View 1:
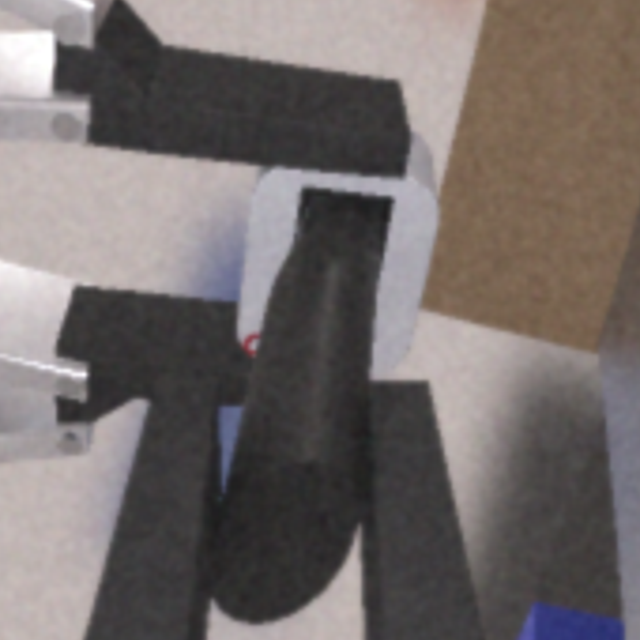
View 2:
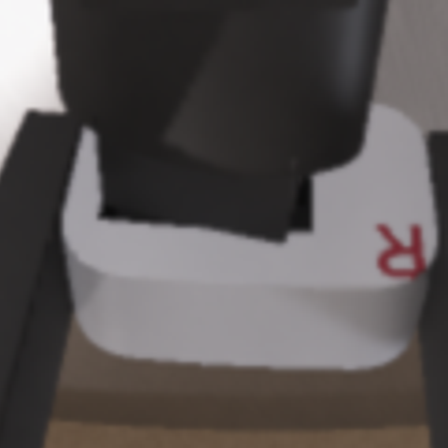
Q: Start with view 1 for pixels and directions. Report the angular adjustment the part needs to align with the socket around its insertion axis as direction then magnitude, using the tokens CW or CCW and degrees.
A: CCW 11

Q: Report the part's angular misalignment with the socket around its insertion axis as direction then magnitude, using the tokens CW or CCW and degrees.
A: CW 11

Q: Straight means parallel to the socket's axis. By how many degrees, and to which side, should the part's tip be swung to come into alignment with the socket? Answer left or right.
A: 3 degrees, left

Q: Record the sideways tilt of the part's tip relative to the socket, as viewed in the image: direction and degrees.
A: Right, 3°

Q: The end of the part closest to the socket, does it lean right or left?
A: It leans right.

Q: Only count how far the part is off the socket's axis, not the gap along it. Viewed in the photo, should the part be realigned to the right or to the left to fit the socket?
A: Right

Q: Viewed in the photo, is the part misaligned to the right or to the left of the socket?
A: Left

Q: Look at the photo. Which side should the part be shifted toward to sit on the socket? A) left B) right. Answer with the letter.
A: B

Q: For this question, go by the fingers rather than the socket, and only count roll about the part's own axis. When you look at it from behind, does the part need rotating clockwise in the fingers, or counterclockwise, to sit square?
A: counterclockwise

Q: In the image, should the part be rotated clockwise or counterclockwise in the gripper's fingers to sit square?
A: counterclockwise
